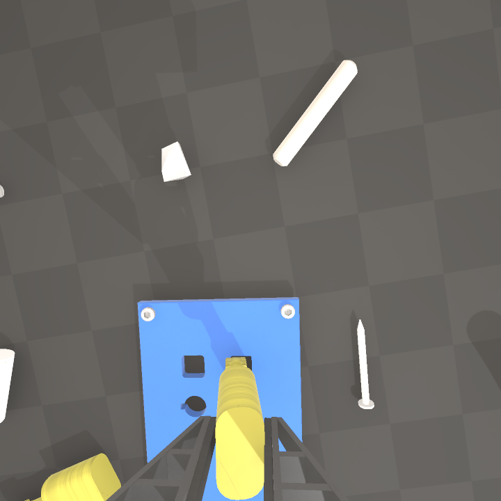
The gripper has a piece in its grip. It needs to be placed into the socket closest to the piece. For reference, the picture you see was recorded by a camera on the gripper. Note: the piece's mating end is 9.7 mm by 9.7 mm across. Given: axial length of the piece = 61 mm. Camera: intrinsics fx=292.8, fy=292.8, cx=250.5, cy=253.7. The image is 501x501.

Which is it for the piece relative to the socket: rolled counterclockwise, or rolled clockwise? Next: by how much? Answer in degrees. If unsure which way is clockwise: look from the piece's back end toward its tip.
clockwise, 1°

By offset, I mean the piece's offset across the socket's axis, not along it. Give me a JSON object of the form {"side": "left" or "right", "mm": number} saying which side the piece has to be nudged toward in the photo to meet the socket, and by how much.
{"side": "right", "mm": 2.6}

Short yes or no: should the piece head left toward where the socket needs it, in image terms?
No

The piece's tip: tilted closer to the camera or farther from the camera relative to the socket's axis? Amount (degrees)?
farther, 5°

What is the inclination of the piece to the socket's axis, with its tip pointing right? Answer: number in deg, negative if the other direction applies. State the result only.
-6

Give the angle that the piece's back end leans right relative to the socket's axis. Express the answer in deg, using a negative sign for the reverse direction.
6

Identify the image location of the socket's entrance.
(241, 366)

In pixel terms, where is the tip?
(235, 366)

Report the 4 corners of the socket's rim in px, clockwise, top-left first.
(230, 355), (251, 355), (252, 376), (231, 376)

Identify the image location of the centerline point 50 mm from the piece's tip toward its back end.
(239, 430)

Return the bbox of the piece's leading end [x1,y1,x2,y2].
[226, 357, 245, 376]

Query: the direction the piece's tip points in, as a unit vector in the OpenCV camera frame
[-0.07, -0.01, 1.00]

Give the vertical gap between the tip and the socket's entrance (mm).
0.9 mm

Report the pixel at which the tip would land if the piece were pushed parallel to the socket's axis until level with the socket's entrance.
(236, 366)
